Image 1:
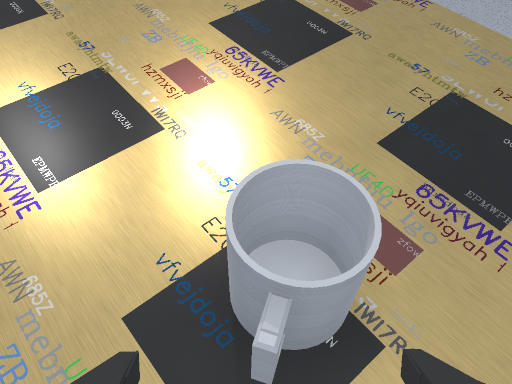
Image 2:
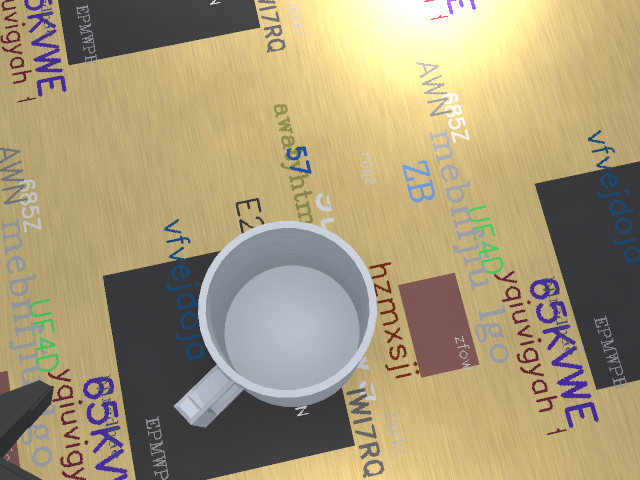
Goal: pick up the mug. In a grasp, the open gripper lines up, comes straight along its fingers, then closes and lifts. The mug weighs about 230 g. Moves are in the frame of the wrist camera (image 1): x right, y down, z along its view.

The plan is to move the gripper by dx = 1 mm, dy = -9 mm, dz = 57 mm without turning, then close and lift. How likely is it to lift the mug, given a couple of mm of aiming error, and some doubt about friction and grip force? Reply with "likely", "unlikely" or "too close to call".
likely

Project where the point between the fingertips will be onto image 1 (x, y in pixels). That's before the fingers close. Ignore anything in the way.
[268, 300]

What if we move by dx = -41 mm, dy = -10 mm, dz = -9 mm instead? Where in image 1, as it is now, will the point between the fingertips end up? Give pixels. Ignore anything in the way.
[157, 345]

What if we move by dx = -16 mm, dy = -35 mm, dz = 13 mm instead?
[231, 265]
